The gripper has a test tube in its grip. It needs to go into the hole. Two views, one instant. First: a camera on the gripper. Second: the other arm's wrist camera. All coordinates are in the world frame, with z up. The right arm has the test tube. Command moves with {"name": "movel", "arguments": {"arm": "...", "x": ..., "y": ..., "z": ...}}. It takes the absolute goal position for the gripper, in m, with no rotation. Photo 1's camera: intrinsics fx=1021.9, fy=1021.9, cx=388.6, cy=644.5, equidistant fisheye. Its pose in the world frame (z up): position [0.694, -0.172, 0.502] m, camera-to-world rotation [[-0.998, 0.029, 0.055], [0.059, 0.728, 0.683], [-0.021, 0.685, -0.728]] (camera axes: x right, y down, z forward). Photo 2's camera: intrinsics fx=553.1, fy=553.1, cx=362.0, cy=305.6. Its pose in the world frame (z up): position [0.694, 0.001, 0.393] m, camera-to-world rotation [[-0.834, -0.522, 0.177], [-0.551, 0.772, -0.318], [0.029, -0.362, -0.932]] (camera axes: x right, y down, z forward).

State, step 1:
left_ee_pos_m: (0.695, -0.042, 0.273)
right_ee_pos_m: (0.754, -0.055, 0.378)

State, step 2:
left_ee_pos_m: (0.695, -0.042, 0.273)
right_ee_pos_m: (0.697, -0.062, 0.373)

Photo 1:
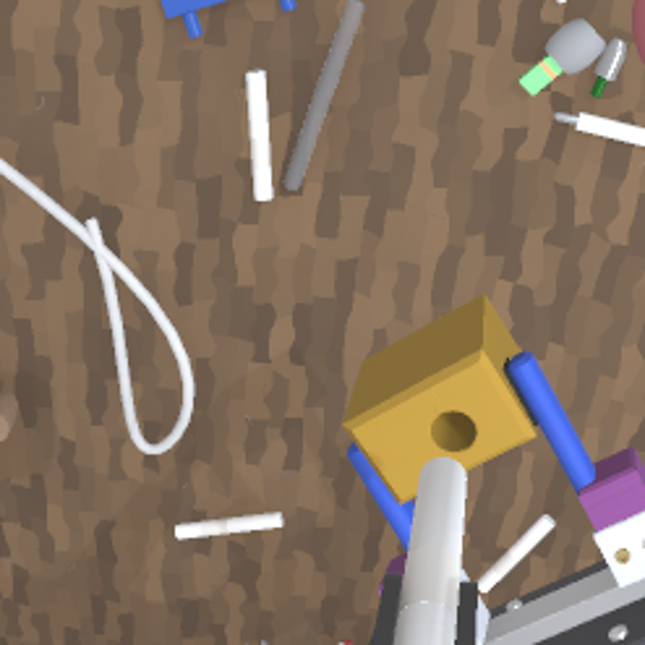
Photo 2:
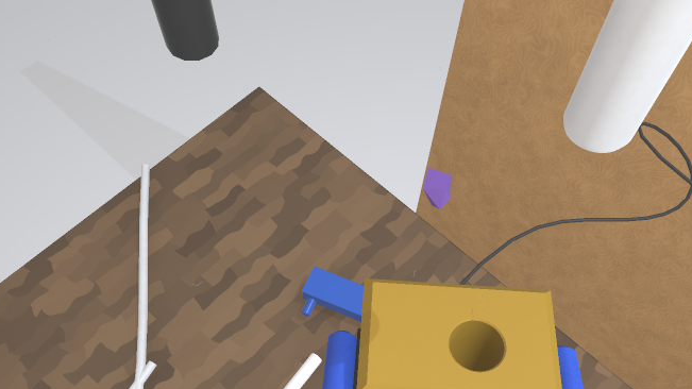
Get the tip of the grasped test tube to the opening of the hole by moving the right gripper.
{"name": "movel", "arguments": {"arm": "right", "x": 0.694, "y": -0.044, "z": 0.328}}
